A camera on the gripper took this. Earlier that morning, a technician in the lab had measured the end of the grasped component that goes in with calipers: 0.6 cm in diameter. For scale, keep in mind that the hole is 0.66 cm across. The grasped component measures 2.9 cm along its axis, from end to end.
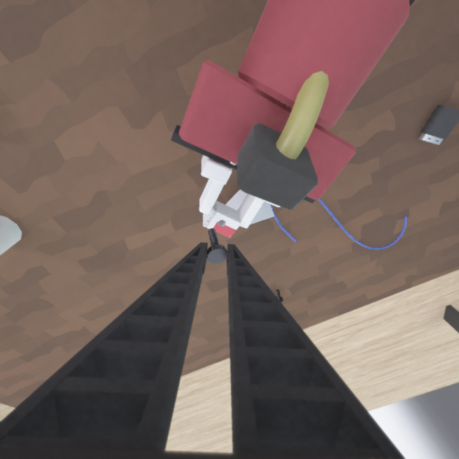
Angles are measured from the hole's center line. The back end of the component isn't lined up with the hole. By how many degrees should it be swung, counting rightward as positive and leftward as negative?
-7°
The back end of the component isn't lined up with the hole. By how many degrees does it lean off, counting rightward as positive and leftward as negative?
+7°
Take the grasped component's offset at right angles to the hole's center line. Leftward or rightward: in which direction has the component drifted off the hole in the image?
Leftward
